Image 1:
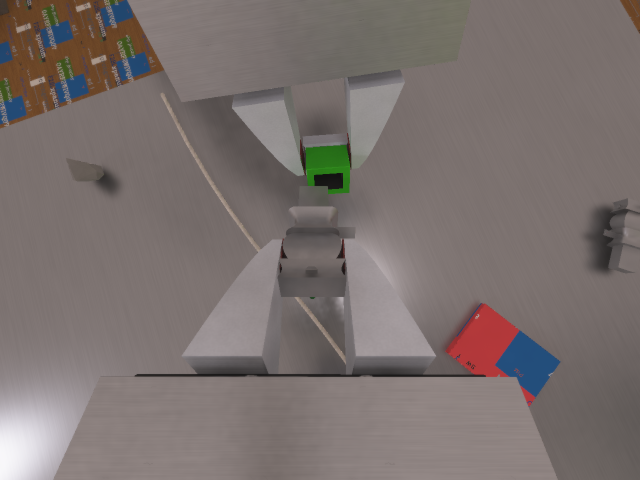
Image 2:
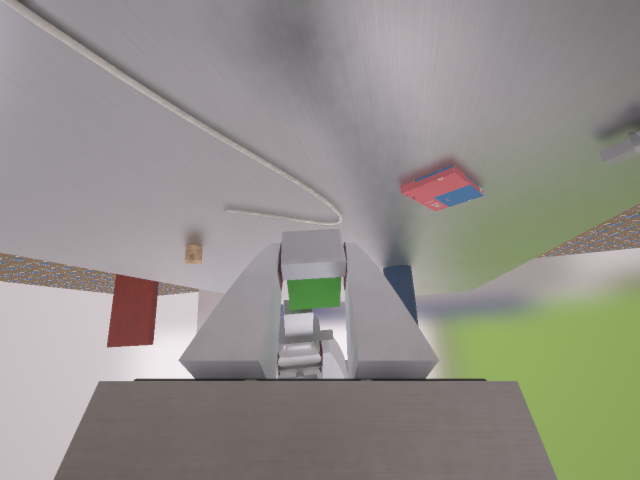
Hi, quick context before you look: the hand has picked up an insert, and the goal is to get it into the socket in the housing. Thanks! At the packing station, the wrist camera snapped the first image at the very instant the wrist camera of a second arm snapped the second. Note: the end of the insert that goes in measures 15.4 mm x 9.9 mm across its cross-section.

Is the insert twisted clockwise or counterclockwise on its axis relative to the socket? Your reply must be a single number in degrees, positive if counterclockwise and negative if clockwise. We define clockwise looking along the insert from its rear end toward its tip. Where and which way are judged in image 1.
-3
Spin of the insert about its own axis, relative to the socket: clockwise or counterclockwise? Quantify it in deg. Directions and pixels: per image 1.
Clockwise, 3 degrees
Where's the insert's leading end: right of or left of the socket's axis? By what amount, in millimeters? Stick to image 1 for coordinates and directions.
Left, 8.8 mm
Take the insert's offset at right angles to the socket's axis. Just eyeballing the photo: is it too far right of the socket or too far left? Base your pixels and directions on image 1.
It's too far left.
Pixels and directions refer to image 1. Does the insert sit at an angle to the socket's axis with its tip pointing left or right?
Right
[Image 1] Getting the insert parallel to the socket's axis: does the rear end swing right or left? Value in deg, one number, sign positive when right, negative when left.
3
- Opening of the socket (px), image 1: (328, 181)
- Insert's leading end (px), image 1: (314, 192)
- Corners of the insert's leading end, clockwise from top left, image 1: (300, 185), (327, 185), (327, 199), (301, 199)
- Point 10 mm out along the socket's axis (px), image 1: (329, 192)
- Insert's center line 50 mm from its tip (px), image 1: (312, 264)
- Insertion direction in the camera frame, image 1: [-0.05, -0.75, 0.66]
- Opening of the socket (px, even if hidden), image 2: (314, 294)
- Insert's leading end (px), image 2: (298, 306)
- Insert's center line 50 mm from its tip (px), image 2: (298, 355)
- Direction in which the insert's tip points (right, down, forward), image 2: [0.04, -0.76, -0.65]
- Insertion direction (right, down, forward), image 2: [-0.01, -0.76, -0.65]
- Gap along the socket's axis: 9.0 mm
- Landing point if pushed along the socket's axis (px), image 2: (297, 295)
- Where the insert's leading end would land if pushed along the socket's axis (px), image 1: (313, 182)
